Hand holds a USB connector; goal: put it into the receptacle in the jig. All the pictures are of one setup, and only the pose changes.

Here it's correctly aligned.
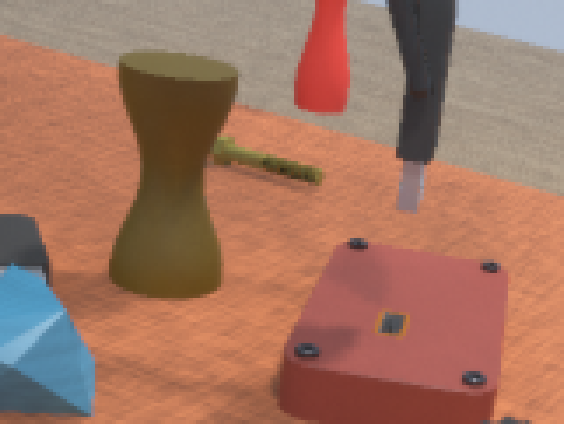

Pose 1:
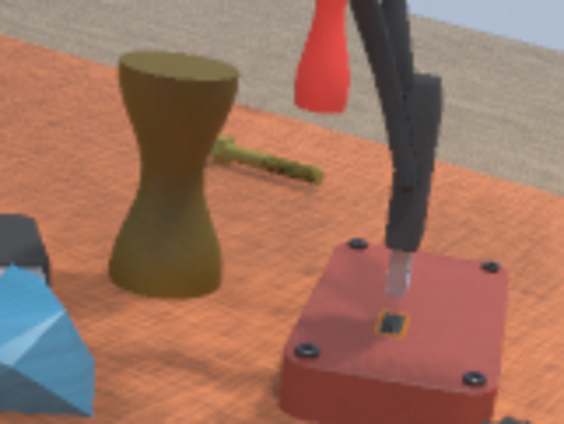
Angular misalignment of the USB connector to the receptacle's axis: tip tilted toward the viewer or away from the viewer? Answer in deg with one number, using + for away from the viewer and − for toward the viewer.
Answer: 0

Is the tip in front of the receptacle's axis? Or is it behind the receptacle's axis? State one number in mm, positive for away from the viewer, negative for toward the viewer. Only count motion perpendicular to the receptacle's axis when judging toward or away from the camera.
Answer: 0

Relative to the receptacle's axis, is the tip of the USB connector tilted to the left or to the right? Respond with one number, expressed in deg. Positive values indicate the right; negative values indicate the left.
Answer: 0

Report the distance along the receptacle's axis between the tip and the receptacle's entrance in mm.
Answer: 9 mm

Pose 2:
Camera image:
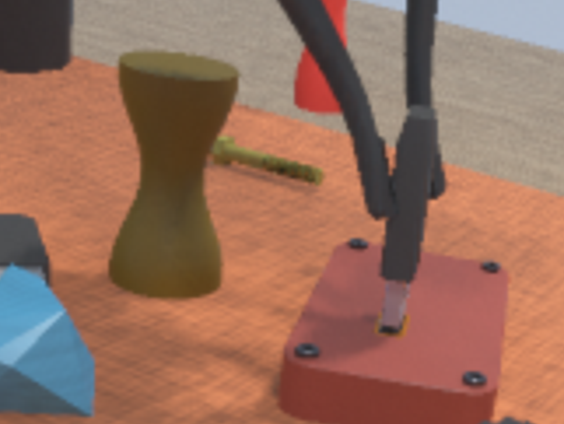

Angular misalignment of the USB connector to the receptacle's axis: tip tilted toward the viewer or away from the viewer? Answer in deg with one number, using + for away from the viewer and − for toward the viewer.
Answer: 0

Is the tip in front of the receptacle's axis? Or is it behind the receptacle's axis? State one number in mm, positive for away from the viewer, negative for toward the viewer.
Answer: 0

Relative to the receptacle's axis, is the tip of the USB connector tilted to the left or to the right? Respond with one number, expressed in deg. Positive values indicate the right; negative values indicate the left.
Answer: 0

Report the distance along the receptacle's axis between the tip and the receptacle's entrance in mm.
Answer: 2 mm

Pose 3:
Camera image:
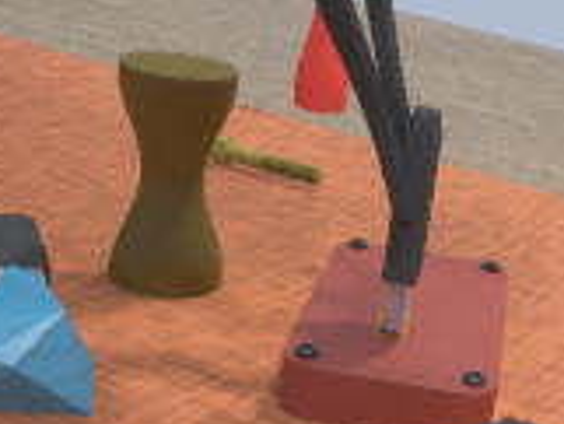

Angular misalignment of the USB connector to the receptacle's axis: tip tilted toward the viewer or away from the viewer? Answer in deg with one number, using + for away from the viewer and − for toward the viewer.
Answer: -1

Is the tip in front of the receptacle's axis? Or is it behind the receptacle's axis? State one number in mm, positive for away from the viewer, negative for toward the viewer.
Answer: -5

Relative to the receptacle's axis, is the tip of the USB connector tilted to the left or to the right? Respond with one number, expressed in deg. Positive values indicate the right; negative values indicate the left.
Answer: 0

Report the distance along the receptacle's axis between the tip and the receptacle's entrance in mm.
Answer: 3 mm
